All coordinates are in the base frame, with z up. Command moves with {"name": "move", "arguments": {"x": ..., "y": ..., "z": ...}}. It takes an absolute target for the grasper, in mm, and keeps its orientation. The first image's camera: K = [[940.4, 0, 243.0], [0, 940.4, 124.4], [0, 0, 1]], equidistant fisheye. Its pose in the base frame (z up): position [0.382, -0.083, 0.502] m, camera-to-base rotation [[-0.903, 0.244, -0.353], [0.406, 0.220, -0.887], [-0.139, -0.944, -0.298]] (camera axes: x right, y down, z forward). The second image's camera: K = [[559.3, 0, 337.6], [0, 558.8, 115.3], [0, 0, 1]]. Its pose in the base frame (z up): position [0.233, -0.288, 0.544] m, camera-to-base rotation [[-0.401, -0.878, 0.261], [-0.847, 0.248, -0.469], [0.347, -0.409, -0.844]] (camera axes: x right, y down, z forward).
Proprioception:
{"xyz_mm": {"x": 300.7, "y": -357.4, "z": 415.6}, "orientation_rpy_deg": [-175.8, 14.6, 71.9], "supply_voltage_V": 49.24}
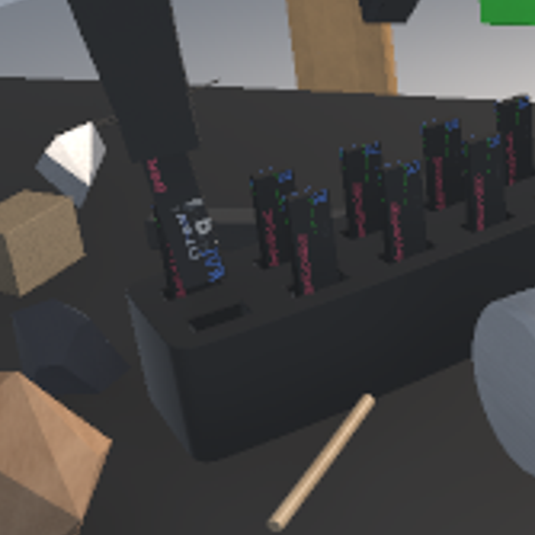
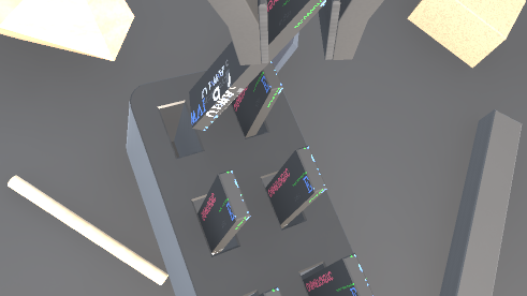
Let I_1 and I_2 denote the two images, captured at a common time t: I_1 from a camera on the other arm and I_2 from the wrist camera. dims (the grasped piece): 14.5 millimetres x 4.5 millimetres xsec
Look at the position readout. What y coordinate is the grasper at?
-357.4
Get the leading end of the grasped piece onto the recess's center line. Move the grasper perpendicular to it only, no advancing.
{"name": "move", "arguments": {"x": 300.0, "y": -353.1, "z": 415.6}}
